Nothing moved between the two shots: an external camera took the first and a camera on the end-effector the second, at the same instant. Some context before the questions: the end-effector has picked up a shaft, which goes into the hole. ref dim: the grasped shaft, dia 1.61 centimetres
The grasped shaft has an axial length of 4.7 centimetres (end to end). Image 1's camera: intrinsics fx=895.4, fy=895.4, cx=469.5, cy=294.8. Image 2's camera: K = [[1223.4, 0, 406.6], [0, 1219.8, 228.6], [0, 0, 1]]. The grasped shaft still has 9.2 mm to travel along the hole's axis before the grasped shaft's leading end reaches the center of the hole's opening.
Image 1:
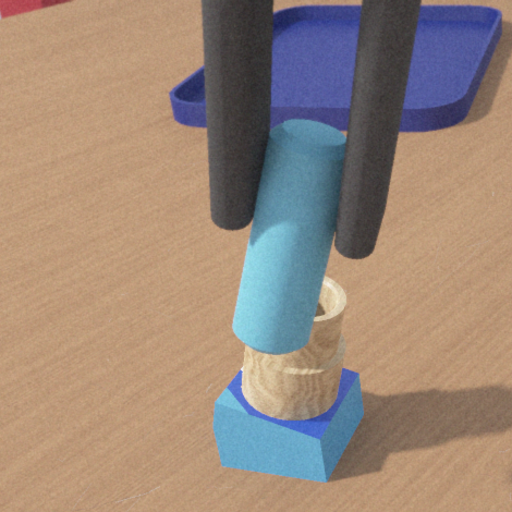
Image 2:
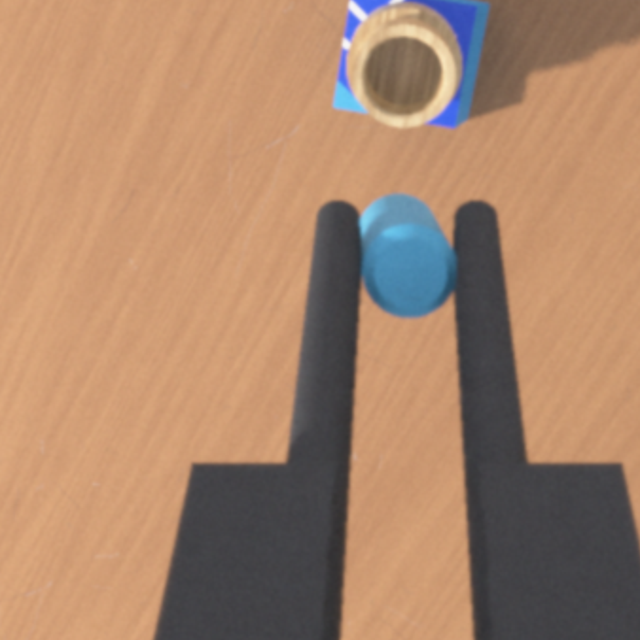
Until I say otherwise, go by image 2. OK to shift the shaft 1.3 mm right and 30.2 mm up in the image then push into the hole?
No. Tilt the shaft's back end 3° left and 7° down in the image, pivoting on its tip. Then make that move, and slide it straight in.

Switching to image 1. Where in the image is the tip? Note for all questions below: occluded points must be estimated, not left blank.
(269, 338)

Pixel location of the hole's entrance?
(303, 295)

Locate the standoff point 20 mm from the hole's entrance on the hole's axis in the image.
(313, 226)

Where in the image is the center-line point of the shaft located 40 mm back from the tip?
(307, 165)

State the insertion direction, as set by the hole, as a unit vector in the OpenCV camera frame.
[-0.22, 0.80, 0.56]

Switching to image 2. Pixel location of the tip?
(397, 231)

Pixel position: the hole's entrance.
(404, 76)

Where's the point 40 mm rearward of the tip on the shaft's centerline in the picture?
(408, 266)

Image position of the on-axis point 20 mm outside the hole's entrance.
(403, 92)

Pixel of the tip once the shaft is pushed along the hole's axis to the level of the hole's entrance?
(398, 219)

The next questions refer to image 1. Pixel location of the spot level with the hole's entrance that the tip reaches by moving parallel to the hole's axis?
(265, 371)

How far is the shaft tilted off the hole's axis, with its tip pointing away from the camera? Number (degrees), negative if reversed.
-6

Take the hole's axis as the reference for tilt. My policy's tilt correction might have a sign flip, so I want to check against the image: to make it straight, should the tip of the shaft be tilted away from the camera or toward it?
The tip should be tilted away from the camera.
